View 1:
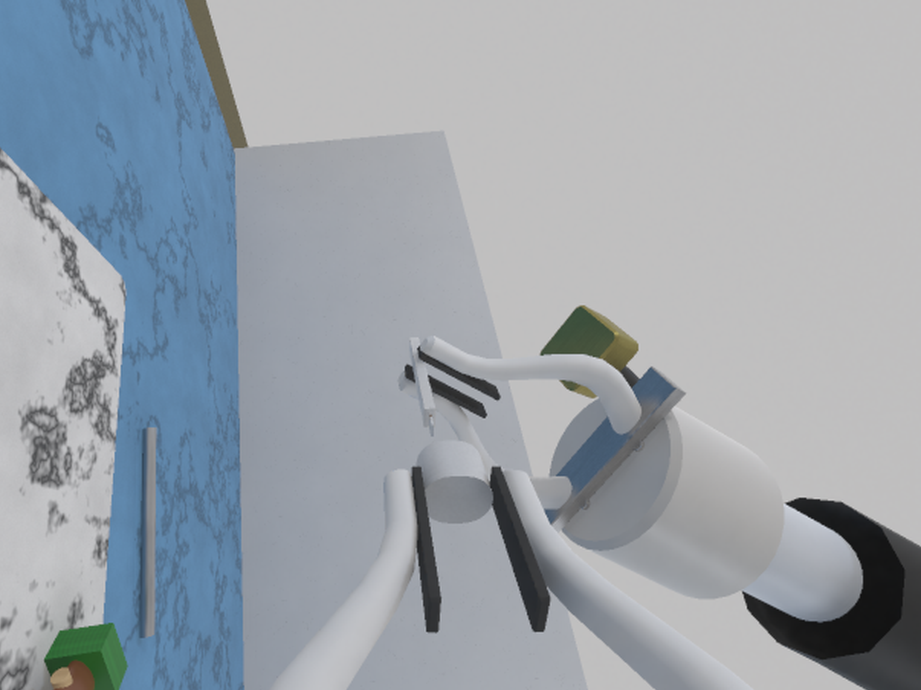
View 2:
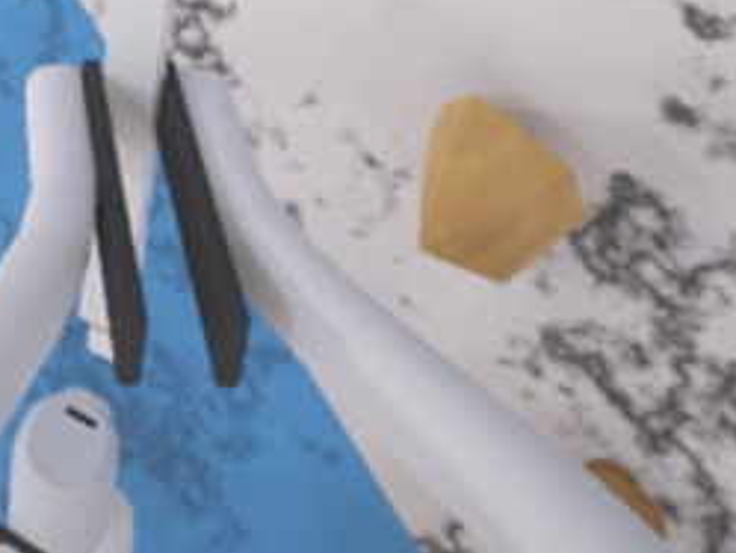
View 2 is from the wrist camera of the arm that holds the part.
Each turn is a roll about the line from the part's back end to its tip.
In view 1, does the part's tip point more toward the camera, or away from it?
toward

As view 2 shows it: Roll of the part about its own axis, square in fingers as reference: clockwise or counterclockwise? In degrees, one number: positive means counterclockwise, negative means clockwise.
-30.9

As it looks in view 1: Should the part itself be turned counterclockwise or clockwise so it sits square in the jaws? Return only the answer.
clockwise

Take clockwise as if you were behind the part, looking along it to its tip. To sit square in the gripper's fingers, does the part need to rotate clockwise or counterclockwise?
counterclockwise

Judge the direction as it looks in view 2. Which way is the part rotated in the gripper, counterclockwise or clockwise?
clockwise

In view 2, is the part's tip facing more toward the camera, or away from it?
away
